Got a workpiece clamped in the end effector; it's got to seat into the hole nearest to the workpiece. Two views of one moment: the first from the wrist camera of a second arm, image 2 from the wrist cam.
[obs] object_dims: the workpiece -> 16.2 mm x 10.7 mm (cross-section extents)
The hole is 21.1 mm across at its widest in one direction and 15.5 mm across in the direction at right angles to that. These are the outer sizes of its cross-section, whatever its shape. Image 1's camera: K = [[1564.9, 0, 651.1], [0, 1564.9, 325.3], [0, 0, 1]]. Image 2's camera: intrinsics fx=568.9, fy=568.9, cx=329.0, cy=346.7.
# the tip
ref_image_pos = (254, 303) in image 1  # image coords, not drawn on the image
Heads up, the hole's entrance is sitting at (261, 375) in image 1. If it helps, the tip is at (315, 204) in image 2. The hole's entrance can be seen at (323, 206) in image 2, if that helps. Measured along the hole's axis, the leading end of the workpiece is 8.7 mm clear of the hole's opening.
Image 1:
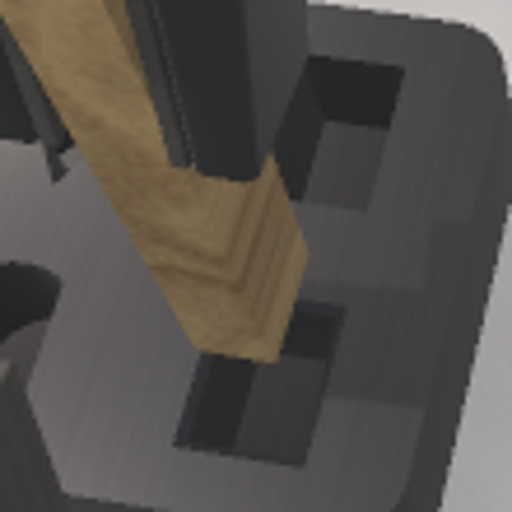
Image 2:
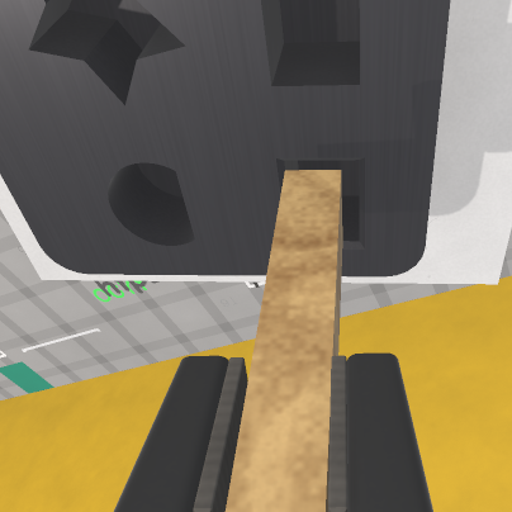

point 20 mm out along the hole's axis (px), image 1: (222, 316)
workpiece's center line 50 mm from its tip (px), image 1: (155, 91)
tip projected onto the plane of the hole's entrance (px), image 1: (270, 329)
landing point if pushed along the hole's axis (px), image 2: (318, 180)
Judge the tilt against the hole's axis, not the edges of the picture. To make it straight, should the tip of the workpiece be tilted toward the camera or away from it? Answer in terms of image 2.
The tip should be tilted 2° toward the camera.
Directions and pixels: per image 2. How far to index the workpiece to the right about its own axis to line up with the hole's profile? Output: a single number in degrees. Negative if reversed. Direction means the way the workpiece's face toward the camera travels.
-1
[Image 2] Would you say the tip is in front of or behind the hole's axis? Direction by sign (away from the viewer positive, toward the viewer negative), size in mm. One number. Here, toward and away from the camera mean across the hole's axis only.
-6.5
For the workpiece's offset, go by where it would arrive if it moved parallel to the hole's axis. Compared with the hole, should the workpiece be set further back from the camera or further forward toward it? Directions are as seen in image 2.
Further back
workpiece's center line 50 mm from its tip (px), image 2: (296, 403)
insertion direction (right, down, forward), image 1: [0.01, 0.40, 0.92]
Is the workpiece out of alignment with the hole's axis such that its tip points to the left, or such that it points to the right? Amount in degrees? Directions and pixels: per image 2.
left, 1 deg
